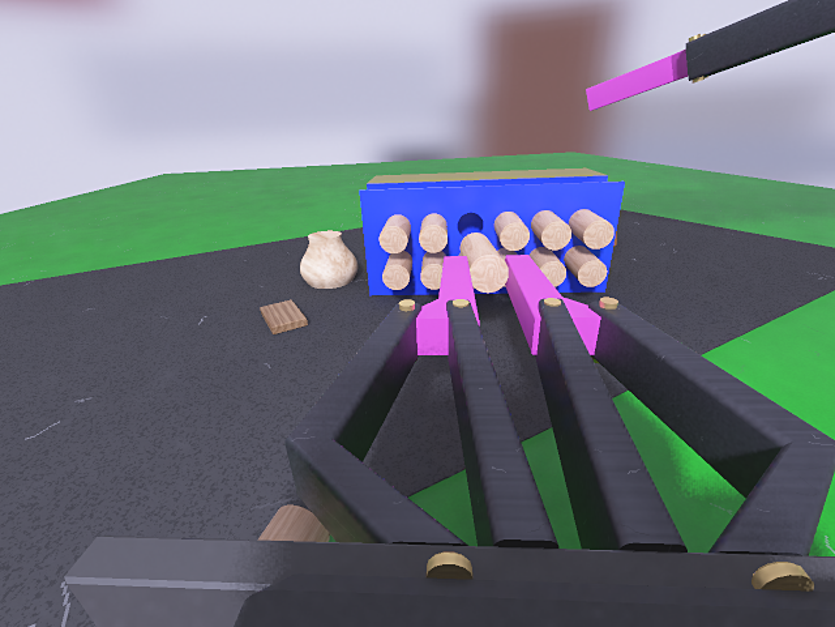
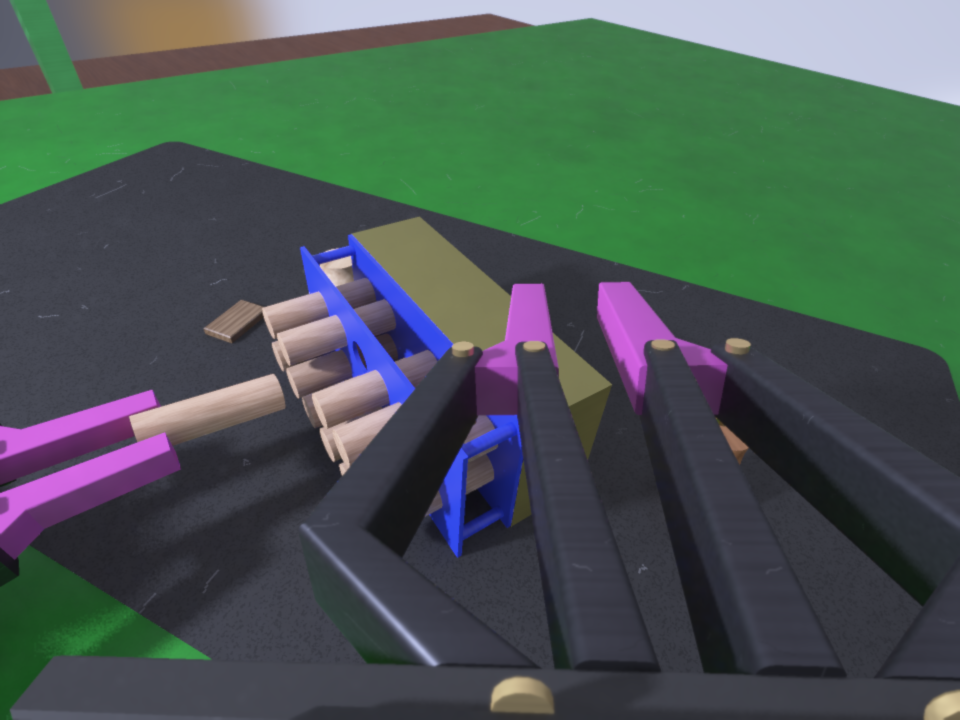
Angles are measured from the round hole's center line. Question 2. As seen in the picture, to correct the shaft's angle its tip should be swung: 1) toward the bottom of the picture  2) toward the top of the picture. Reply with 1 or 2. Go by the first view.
2

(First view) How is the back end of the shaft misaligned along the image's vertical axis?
Tilted up

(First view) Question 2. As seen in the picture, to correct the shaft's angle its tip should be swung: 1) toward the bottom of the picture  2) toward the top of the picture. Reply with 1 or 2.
2

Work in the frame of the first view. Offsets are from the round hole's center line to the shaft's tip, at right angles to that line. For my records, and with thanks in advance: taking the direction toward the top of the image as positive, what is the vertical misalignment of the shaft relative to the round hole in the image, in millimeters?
-2.4 mm

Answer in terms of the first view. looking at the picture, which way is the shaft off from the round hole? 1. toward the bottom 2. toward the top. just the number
1
